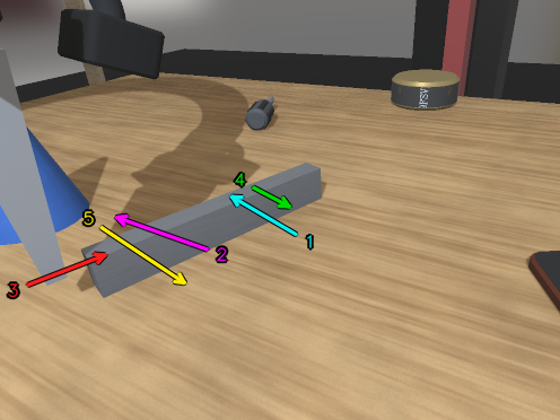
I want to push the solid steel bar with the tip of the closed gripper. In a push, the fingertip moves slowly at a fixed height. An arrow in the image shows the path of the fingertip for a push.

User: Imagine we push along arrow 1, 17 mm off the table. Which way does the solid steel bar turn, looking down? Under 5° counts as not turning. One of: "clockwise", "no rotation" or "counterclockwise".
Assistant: counterclockwise
